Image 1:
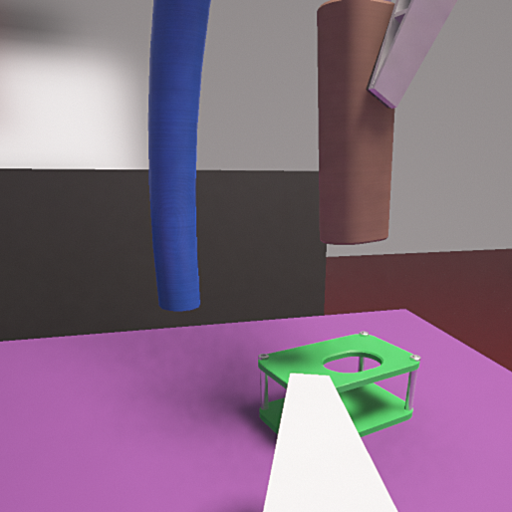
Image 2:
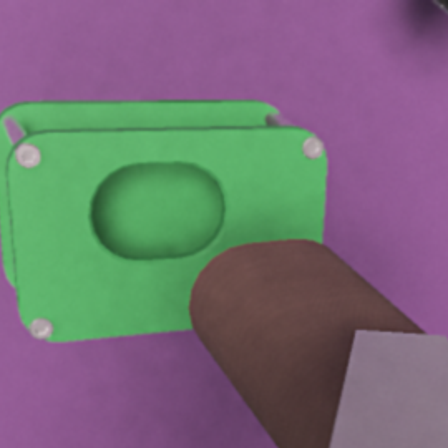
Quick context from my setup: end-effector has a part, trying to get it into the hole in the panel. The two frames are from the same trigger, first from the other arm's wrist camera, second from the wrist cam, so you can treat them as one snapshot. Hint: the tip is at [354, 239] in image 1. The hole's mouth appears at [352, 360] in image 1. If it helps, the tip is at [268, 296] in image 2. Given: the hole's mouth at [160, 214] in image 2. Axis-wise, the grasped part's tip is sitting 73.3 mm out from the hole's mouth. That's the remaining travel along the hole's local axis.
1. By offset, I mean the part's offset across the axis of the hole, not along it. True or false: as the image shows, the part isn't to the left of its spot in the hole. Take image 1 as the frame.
False

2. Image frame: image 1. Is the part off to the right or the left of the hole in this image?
The left

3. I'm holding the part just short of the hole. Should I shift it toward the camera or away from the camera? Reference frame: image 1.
I should shift it away from the camera.

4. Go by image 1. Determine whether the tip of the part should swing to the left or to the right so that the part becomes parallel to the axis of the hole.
left

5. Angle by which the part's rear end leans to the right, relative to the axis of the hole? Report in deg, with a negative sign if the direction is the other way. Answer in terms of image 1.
-3

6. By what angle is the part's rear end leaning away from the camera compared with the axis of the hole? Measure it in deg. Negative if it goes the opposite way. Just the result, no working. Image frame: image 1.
0
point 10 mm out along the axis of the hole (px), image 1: [353, 345]
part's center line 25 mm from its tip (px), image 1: [355, 189]
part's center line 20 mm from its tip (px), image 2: [301, 332]
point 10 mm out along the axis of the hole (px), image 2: [169, 224]
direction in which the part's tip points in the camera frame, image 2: [-0.44, -0.47, 0.77]
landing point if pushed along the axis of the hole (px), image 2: [185, 202]
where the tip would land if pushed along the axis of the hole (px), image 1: [346, 365]
